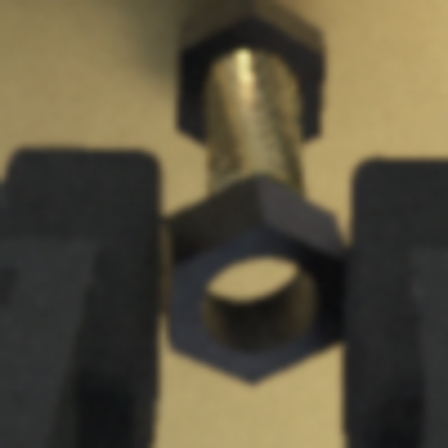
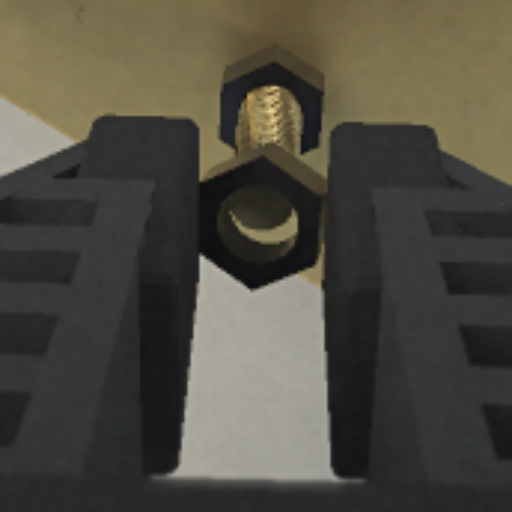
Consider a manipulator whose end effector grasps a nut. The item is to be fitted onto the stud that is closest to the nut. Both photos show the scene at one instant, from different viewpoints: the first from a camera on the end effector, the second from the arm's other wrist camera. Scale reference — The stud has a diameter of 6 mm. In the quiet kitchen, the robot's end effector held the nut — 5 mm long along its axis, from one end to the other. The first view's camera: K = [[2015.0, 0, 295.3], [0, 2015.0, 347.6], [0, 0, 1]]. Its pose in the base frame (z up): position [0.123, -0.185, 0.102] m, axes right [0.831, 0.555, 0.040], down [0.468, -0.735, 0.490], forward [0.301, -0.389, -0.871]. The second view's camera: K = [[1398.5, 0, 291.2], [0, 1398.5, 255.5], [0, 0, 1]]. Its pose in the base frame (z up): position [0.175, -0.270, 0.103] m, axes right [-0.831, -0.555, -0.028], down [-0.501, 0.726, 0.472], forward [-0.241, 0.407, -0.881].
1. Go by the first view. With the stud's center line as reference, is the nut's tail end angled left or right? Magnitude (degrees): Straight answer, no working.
right, 6°
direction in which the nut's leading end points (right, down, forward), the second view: [0.14, -0.32, 0.94]
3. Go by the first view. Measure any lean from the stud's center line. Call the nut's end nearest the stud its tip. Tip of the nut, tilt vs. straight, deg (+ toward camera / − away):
10°
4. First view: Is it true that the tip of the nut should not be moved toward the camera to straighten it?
Yes
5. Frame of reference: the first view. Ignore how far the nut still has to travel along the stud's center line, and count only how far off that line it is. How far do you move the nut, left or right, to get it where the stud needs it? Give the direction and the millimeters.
0.7 mm right
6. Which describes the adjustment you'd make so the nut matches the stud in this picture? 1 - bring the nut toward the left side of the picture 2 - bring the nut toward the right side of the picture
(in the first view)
2
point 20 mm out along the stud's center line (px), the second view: (248, 326)
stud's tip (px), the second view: (261, 201)
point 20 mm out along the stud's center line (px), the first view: (266, 398)
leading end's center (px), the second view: (268, 205)
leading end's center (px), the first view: (246, 252)
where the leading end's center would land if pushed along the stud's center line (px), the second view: (269, 192)
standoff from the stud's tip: 2.6 mm
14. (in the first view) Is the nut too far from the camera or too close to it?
Too far from the camera, by 0.9 mm.
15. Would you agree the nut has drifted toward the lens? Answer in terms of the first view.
No
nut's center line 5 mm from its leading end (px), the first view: (259, 306)
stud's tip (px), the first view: (257, 218)
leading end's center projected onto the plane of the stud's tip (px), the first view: (245, 232)
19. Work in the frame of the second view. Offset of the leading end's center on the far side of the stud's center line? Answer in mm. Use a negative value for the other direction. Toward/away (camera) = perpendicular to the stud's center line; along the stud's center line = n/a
-0.9
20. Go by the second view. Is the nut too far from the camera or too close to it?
Too close to the camera, by 0.9 mm.
